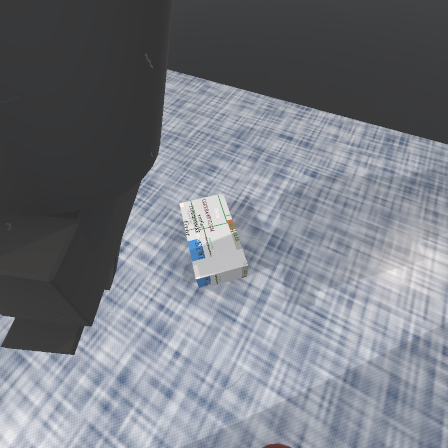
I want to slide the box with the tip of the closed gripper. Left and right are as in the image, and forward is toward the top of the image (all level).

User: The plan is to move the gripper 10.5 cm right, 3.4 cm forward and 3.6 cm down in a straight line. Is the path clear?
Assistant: No
